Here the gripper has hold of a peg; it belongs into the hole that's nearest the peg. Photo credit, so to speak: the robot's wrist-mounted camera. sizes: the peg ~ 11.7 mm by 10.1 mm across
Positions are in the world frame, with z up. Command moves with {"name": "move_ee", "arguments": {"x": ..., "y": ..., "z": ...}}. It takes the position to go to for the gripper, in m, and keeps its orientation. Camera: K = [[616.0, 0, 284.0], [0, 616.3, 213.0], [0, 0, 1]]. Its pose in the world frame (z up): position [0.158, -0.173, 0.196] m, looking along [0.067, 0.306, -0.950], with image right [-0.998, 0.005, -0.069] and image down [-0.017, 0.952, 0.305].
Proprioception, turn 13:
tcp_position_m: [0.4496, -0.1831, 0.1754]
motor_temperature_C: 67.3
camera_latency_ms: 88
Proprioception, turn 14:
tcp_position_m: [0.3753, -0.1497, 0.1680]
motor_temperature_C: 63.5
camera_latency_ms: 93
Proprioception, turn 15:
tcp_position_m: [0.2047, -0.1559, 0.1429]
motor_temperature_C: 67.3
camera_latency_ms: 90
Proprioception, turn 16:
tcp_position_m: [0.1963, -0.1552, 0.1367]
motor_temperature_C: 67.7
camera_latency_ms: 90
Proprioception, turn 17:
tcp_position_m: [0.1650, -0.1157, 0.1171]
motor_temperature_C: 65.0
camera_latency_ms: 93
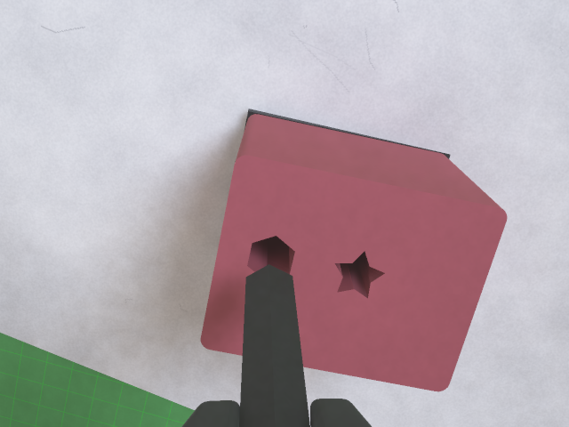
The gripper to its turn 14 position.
{"name": "move_ee", "arguments": {"x": 0.3753, "y": -0.1497, "z": 0.1680}}
